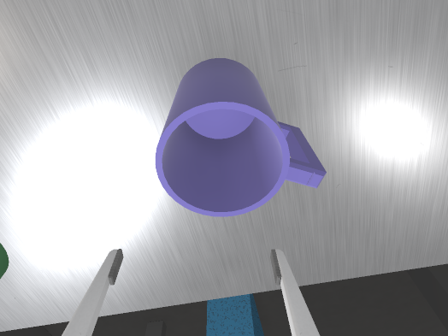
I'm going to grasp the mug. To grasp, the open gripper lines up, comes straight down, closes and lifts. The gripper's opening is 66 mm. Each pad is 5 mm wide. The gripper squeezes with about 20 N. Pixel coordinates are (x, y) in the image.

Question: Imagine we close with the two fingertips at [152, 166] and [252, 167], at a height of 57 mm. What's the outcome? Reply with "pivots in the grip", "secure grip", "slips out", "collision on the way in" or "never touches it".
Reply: collision on the way in
